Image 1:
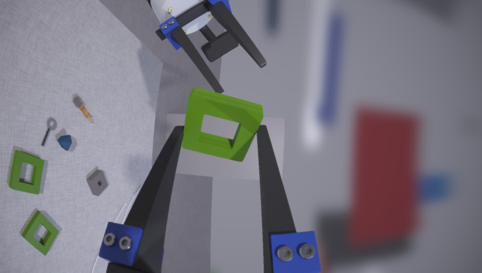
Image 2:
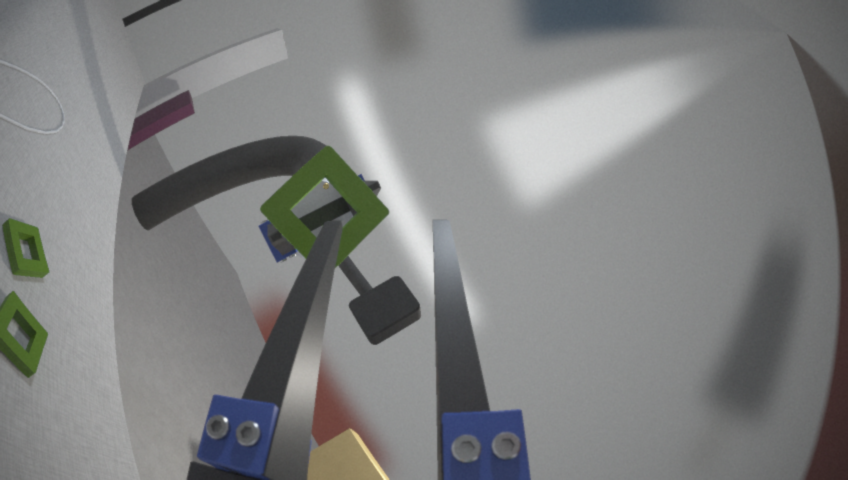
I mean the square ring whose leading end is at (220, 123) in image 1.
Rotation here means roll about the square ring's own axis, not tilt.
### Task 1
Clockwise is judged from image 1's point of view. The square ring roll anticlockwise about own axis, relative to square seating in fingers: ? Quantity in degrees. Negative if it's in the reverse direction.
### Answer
-17.0

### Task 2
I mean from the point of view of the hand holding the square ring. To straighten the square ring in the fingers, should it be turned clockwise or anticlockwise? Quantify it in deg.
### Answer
anticlockwise, 17.0 deg

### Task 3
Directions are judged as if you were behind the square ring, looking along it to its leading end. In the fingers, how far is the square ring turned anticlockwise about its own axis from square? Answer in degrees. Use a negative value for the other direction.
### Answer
-17.0

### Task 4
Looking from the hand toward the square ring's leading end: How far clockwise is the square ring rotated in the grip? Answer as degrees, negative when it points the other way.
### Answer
17.0
